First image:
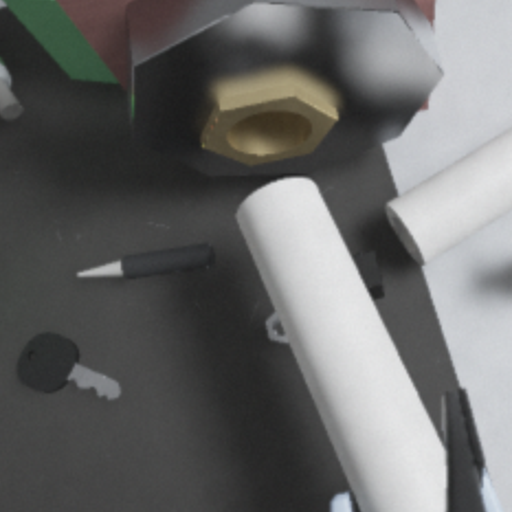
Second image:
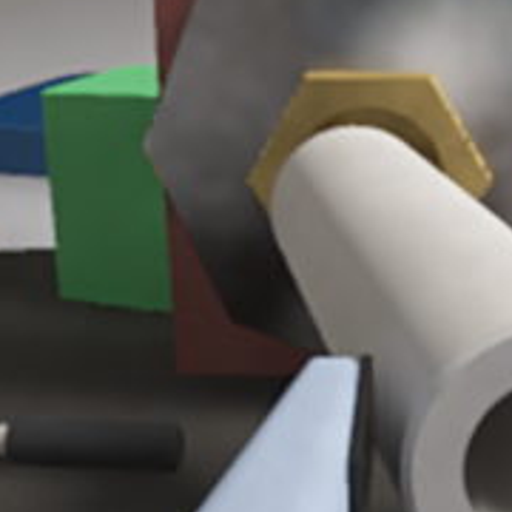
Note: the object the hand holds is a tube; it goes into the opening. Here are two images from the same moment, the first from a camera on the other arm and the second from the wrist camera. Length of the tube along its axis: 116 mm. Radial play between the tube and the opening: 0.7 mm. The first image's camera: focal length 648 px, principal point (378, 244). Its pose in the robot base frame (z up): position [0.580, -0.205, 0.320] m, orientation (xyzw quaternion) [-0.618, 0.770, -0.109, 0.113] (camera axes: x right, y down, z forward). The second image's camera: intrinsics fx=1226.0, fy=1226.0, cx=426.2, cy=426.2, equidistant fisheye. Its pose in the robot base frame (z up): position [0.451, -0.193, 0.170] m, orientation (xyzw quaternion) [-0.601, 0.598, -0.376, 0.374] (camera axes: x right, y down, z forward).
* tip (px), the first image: (277, 203)
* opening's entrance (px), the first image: (270, 133)
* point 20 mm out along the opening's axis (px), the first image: (279, 182)
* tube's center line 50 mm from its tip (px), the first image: (333, 328)
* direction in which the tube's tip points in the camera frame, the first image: [-0.43, -0.84, 0.34]
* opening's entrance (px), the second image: (369, 180)
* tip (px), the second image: (351, 206)
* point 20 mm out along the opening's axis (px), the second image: (363, 206)
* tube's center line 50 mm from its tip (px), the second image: (408, 279)
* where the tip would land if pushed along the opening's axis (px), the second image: (360, 169)
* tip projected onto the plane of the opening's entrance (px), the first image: (264, 131)
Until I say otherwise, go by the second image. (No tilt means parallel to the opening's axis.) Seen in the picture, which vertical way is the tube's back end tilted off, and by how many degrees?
Up, 3°
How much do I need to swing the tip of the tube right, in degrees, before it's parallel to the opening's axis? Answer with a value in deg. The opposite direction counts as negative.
13
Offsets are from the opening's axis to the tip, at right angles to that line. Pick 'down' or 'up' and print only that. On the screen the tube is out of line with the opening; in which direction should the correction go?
down
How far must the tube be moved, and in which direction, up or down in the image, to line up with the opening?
2.4 mm down
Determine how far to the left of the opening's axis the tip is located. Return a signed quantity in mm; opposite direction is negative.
1.7
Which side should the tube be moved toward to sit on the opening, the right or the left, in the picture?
right
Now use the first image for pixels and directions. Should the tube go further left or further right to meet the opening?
right
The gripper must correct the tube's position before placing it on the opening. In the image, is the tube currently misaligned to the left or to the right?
To the left
